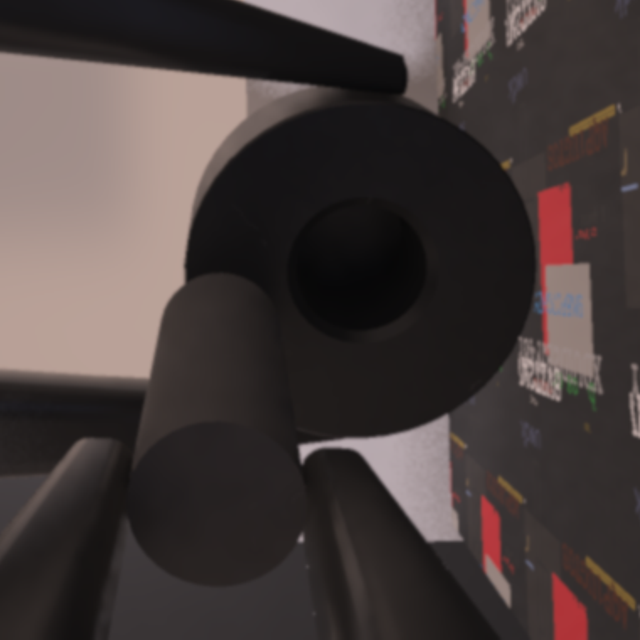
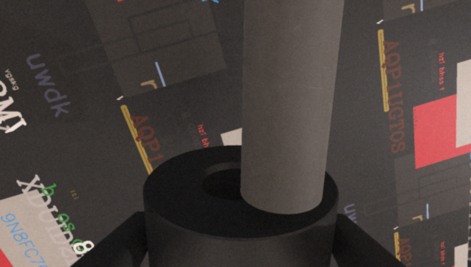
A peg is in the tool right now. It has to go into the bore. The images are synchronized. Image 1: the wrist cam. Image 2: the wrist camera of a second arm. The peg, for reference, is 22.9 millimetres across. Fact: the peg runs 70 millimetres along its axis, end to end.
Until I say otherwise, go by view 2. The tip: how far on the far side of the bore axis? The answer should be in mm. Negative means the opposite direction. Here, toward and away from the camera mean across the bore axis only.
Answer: -26.1
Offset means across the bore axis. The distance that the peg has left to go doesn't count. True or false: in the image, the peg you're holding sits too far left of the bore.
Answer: False
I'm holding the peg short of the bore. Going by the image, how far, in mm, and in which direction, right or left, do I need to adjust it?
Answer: 14.0 mm, left
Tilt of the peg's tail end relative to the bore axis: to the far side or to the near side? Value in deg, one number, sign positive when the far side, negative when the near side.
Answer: 0
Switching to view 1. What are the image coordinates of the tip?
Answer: (219, 331)
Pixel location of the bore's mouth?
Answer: (362, 271)
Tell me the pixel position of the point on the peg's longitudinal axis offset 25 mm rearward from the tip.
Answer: (218, 378)
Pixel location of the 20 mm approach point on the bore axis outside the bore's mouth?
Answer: (376, 300)
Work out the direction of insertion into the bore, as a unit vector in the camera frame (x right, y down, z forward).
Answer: [0.03, -0.23, 0.97]
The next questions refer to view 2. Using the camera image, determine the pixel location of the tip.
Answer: (280, 191)
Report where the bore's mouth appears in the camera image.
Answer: (237, 179)
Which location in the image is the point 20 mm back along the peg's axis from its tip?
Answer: (285, 124)
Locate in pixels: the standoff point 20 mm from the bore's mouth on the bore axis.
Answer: (238, 127)
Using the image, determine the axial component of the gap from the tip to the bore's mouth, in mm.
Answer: 10.3
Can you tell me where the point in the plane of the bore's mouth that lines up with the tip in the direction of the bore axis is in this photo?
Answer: (278, 222)
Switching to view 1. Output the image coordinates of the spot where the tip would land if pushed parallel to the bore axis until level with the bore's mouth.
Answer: (220, 314)
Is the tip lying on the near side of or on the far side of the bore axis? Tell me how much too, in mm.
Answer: 2.8 mm to the far side
